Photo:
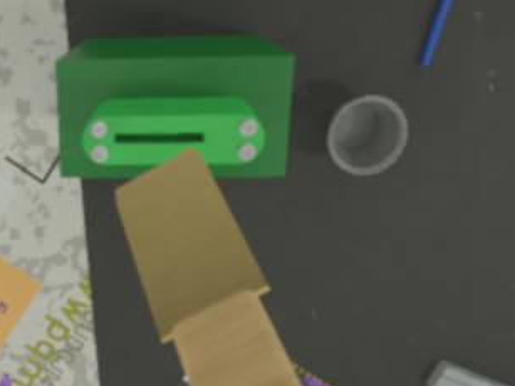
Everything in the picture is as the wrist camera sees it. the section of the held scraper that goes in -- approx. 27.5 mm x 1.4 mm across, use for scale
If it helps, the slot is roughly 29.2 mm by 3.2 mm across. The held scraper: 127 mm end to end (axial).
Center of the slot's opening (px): [159, 138]
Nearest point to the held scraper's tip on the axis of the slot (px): [158, 155]
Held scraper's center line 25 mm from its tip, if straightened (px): [152, 188]
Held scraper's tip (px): [154, 169]
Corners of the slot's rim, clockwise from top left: [114, 133], [205, 132], [204, 142], [114, 143]
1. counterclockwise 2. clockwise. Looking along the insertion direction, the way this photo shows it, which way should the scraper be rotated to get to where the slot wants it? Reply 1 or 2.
2
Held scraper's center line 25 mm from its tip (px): [173, 214]
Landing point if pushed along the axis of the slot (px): [155, 150]
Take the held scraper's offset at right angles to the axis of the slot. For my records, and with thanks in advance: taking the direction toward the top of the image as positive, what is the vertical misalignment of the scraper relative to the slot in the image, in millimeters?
-3.8 mm
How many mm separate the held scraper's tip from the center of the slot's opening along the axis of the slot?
Hard to tell when looking along the axis: roughly 12 to 40 mm. A look from the side would settle it.
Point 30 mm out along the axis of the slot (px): [158, 156]
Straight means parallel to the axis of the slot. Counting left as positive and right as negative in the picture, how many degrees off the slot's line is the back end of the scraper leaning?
-13°
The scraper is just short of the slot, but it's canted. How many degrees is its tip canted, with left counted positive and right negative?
+13°
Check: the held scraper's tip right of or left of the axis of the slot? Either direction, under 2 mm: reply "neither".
neither
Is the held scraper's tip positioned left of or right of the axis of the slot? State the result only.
Left
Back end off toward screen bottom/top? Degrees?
Toward screen bottom, 17°
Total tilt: 22°
